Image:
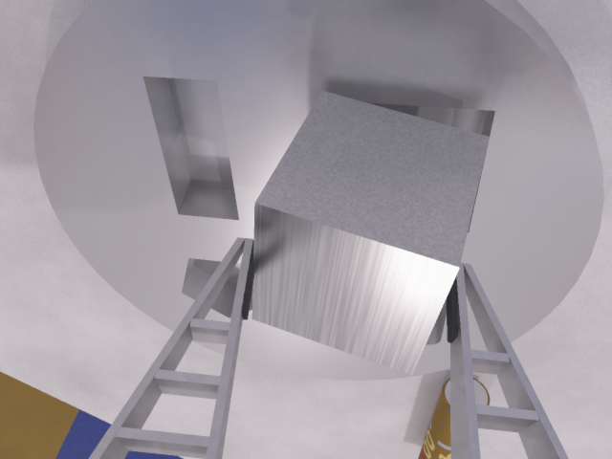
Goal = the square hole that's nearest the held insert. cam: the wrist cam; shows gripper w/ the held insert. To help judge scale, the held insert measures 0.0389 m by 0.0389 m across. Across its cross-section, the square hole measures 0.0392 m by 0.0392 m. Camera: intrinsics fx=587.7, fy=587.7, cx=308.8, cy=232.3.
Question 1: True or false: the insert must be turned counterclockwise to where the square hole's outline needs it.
True
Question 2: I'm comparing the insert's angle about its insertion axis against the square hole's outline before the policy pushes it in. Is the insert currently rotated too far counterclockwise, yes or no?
No.
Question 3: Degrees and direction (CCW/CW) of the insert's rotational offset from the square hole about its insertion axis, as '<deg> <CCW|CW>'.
7 CW
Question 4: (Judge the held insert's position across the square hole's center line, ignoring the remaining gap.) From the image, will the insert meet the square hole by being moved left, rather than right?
No
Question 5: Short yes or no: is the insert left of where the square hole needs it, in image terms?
Yes
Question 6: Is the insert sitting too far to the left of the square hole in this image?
Yes
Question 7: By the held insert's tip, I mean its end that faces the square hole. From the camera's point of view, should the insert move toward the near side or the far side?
Toward the far side.
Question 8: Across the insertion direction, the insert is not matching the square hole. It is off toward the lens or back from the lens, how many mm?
Toward the lens, 2 mm.
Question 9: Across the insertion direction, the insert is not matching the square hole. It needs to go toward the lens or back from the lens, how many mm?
Back from the lens, 2 mm.
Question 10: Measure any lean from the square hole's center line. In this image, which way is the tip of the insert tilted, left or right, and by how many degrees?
Right, 10 degrees
